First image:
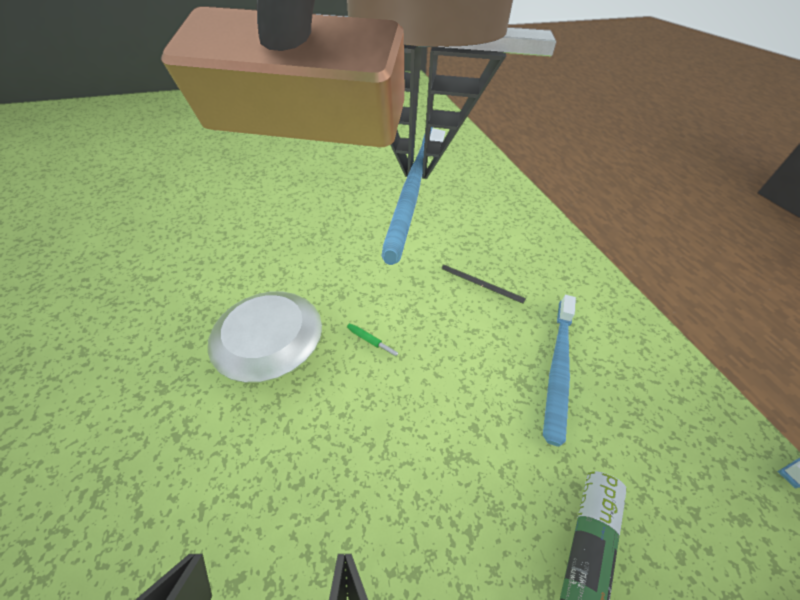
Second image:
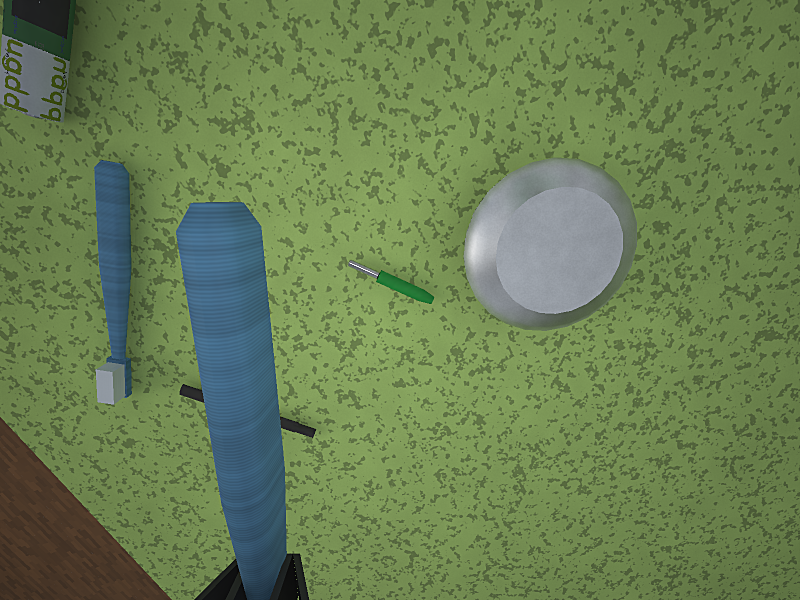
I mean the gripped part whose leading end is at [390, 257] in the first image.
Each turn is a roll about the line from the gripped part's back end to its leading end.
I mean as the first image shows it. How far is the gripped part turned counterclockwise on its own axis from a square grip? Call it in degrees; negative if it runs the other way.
-7
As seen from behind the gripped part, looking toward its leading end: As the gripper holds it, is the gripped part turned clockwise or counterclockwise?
Counterclockwise
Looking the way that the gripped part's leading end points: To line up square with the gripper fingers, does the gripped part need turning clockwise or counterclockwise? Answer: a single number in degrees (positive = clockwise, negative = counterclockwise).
7
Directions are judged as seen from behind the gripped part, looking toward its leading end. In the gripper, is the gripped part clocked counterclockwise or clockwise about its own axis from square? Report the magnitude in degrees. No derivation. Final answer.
Counterclockwise, 7°
